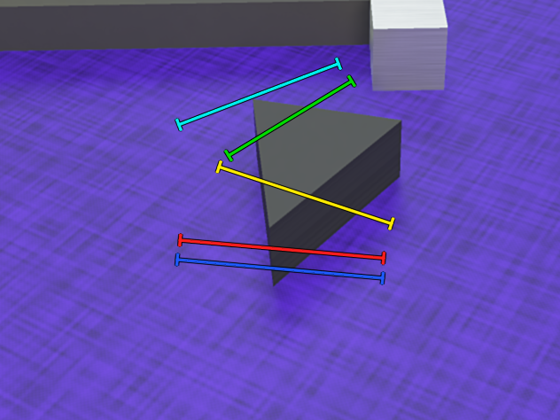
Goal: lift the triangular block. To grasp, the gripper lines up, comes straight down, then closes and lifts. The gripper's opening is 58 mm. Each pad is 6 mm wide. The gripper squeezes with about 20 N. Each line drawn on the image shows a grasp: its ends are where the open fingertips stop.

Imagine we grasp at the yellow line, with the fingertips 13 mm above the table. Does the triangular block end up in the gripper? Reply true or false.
true
